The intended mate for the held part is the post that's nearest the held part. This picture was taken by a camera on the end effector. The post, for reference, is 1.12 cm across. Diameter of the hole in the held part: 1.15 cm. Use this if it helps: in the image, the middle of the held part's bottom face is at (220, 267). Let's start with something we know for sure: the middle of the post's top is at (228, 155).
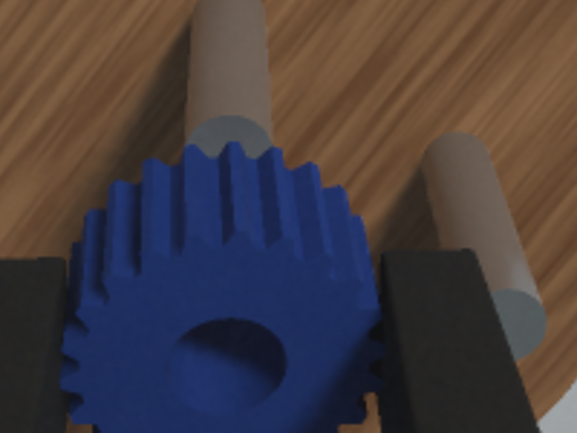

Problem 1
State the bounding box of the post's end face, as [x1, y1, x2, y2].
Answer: [183, 115, 273, 195]
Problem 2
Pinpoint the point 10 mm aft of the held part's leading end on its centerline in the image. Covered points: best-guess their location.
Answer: (224, 338)
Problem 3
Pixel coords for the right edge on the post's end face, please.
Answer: (273, 154)
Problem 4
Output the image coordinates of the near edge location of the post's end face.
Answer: (229, 115)
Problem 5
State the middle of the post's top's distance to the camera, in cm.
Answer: 17.6 cm
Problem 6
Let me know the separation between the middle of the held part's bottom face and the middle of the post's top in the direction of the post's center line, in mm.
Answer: 28
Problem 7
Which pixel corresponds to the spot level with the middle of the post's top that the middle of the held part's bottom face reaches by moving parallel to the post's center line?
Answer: (222, 128)
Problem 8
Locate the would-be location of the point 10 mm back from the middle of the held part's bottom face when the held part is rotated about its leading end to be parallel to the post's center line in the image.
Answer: (220, 330)
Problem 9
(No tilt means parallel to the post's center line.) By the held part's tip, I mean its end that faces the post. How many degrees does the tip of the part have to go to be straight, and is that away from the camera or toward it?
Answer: 5°, away from the camera
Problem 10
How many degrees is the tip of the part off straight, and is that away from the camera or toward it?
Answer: 5°, toward the camera
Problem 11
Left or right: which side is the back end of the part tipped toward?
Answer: Right
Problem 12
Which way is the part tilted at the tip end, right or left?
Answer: Left
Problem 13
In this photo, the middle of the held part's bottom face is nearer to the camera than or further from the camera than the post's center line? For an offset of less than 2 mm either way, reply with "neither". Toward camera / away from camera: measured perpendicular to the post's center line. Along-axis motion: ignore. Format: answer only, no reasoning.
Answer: nearer
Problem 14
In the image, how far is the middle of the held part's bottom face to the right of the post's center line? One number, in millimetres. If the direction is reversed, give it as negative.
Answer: -1
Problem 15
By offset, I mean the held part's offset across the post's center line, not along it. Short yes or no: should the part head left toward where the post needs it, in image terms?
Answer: No
